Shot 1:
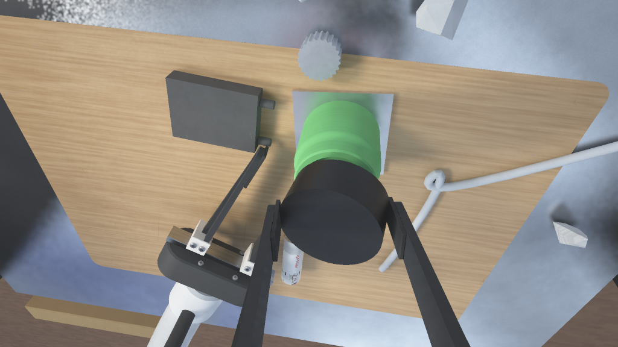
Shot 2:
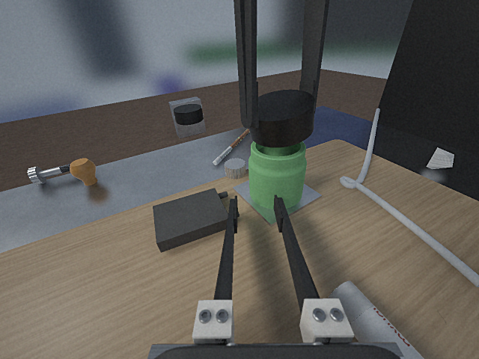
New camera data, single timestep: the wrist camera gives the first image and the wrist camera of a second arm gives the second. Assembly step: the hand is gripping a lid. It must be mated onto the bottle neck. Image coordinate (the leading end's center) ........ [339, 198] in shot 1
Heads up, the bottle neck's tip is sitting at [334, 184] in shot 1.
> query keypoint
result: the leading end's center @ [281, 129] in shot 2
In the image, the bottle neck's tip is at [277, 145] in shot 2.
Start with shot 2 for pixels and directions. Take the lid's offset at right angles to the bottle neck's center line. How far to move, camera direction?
4.0 mm toward the camera.
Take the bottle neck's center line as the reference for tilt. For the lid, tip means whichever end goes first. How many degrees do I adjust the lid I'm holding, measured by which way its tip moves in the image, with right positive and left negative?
-7°
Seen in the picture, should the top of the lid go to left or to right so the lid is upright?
right
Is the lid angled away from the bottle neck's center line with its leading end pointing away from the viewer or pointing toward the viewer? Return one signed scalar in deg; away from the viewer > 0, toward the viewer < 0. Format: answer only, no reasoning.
8
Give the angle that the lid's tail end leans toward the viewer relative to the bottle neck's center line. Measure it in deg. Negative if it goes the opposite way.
8
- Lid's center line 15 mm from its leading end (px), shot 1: [333, 216]
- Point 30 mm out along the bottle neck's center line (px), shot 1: [330, 218]
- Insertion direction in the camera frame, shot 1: [0.14, -0.62, 0.77]
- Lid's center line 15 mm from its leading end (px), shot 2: [279, 115]
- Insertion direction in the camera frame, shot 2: [0.06, 0.80, 0.59]
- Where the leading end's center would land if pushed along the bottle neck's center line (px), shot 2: [280, 143]
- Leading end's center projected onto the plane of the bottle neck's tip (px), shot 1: [341, 183]
